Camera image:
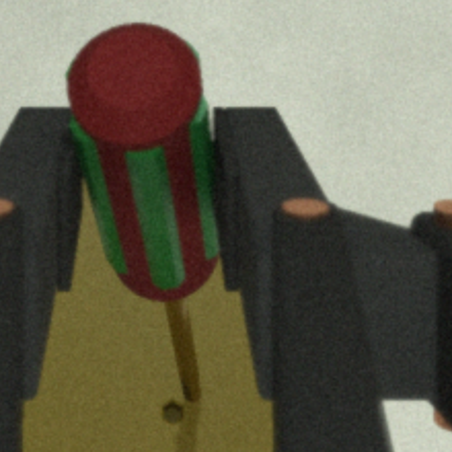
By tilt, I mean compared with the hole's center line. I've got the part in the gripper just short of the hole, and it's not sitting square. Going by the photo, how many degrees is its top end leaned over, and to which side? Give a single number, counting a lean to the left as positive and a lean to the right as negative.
5°

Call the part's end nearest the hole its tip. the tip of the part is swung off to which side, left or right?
right

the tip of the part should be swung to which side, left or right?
left

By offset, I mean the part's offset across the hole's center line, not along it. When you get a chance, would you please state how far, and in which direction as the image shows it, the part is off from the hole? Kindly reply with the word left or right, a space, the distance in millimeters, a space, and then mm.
right 3.9 mm

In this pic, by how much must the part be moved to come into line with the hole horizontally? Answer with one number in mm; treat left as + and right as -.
+3.9 mm

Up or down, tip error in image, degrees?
Down 2°

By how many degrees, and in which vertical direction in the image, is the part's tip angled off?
2° down

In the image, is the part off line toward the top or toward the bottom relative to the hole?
Toward the top

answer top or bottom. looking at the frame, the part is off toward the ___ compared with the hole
top
